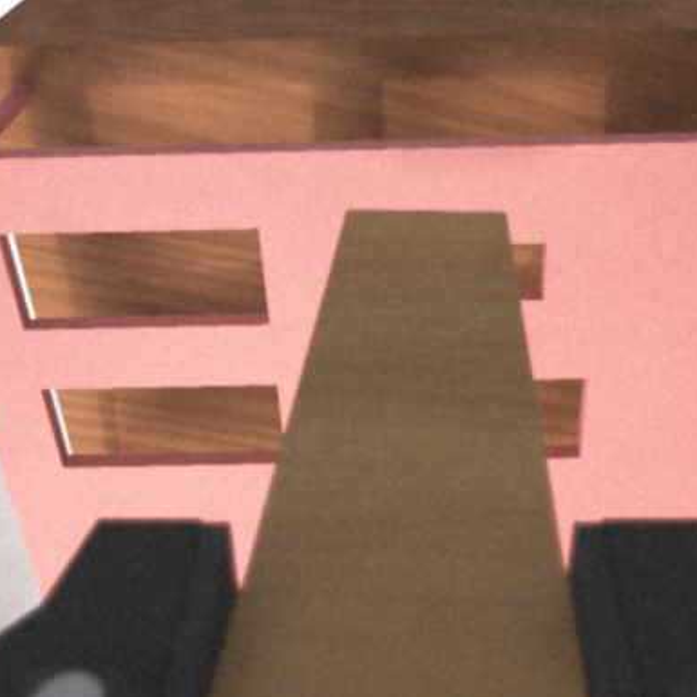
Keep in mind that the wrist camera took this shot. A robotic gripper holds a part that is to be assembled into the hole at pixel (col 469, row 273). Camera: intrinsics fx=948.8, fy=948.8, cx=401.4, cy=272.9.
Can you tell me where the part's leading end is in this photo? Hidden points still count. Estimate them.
[425, 234]

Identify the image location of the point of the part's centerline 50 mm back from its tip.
[418, 376]

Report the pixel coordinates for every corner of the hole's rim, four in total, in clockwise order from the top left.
[393, 246], [547, 242], [543, 300], [395, 303]

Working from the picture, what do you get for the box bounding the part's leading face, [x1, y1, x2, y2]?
[354, 212, 498, 256]

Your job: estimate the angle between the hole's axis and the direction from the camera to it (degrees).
32°

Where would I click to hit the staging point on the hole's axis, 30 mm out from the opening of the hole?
[479, 358]

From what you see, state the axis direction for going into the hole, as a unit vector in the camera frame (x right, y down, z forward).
[0.00, -0.52, 0.85]

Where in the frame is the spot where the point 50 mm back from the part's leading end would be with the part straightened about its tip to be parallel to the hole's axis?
[434, 416]

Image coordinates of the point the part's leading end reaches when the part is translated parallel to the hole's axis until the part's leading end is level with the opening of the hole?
[423, 178]

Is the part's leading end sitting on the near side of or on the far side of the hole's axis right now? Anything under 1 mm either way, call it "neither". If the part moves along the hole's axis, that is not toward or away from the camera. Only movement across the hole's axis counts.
near side

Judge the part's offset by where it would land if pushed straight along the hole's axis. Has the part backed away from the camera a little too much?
No

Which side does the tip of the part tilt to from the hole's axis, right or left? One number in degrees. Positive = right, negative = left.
+2

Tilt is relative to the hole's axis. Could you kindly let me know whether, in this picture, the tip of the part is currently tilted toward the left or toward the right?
The tip is tilted toward the right.

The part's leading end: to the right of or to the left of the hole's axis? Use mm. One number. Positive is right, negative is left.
-7.8

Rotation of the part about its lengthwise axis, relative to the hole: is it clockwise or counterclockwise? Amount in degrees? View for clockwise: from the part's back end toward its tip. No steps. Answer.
clockwise, 1°

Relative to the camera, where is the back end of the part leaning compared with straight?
Toward the camera

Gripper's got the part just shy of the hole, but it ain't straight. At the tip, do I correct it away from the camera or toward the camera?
Toward
